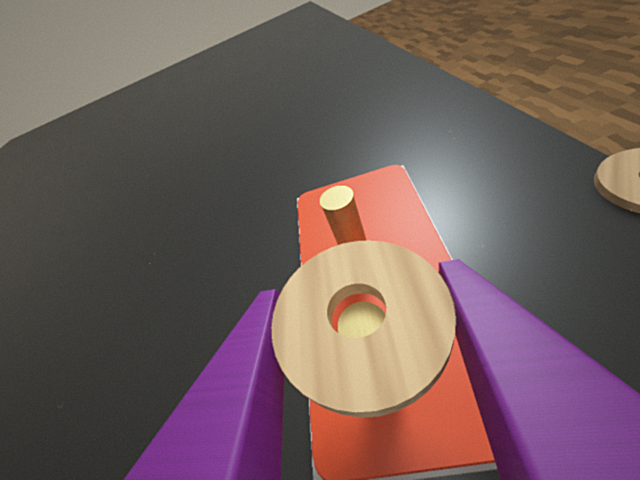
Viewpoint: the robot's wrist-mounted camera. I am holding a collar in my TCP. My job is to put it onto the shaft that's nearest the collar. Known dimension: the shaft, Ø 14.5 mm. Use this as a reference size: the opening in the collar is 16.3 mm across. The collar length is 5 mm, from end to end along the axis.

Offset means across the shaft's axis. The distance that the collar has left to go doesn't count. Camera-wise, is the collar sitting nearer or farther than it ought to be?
farther
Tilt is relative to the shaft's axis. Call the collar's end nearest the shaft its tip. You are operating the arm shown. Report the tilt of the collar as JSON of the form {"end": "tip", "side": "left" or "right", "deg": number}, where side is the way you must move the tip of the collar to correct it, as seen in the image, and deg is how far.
{"end": "tip", "side": "right", "deg": 2}
